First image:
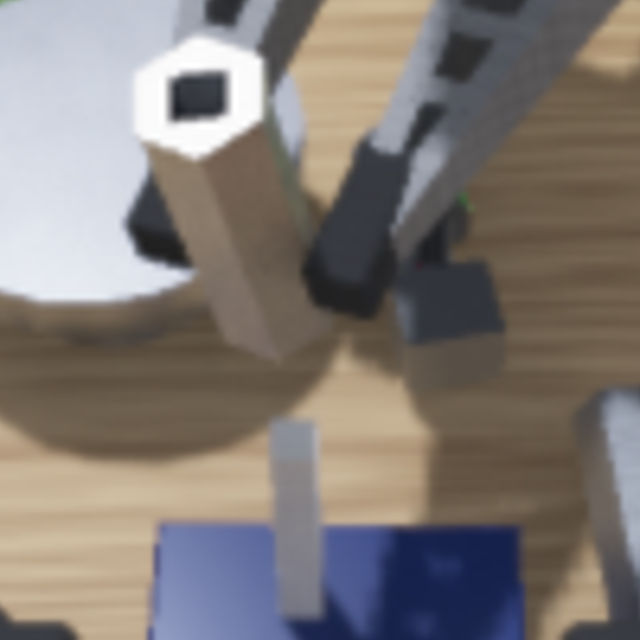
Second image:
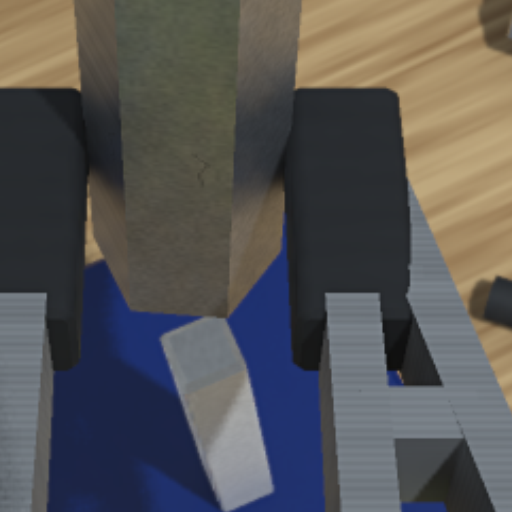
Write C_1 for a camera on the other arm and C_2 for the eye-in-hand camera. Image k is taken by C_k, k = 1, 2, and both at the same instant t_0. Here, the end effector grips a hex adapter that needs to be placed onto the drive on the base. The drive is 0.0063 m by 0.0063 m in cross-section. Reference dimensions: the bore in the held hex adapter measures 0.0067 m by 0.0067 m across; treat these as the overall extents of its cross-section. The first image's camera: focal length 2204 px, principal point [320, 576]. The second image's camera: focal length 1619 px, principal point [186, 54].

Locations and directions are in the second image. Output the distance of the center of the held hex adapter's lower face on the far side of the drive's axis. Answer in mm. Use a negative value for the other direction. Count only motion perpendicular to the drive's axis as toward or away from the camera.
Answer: -0.9

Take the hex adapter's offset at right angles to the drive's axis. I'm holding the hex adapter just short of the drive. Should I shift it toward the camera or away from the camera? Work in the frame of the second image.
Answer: I should shift it away from the camera.

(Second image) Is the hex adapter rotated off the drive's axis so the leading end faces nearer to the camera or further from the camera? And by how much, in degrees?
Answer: nearer, 7°

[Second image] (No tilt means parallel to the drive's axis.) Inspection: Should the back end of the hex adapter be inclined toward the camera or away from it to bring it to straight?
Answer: The back end should be inclined 7° toward the camera.

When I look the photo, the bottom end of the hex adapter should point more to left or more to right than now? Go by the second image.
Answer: right

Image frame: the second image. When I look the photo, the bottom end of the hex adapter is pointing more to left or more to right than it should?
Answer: left

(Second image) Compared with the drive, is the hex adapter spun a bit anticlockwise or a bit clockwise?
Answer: anticlockwise

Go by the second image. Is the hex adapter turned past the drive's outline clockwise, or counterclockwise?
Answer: counterclockwise
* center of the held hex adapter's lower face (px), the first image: [278, 309]
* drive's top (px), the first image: [292, 435]
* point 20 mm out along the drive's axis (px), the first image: [287, 343]
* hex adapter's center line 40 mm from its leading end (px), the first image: [202, 108]
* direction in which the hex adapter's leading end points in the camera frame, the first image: [0.18, 0.41, 0.89]
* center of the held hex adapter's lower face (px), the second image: [186, 245]
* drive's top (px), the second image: [202, 349]
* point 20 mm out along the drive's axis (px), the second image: [178, 265]
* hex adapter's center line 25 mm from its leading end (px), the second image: [186, 45]
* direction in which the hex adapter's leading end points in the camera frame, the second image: [0.00, 0.63, 0.78]
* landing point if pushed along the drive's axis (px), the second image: [215, 355]
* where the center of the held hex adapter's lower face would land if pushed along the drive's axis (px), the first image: [286, 428]

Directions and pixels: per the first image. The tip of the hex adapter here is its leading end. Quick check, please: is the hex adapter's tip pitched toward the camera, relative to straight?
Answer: No

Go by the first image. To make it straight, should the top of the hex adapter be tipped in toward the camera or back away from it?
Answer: It should be tipped 5 degrees back away from the camera.
